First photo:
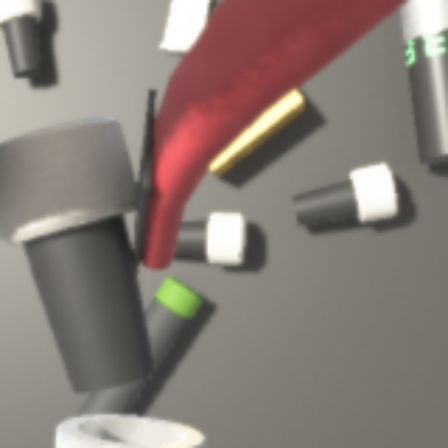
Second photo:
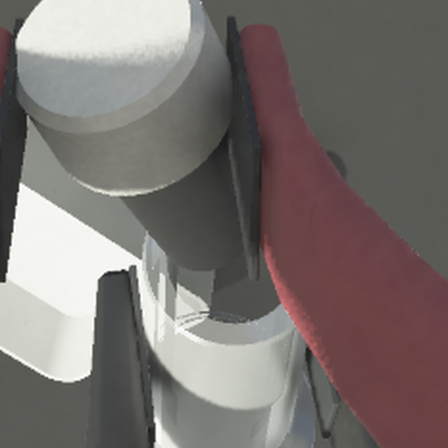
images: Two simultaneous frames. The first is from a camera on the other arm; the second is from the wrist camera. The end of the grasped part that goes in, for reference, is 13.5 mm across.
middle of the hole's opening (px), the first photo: [131, 430]
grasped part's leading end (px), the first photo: [114, 380]
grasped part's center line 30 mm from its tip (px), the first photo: [53, 159]
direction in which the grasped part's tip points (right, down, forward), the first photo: [0.27, 0.96, 0.07]
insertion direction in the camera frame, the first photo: [-0.06, 0.99, 0.12]
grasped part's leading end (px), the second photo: [207, 220]
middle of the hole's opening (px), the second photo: [230, 259]
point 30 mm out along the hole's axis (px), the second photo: [246, 97]
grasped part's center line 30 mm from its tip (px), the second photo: [113, 55]
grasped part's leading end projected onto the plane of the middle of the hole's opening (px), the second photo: [205, 250]
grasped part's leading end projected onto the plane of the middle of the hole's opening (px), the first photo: [110, 427]

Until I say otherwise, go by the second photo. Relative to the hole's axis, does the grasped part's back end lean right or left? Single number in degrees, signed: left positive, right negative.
19

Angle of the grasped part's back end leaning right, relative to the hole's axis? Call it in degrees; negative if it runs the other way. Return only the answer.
-19

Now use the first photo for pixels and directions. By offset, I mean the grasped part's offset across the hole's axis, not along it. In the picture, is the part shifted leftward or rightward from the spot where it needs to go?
It's shifted leftward.

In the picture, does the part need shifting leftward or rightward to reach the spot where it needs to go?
It needs shifting rightward.
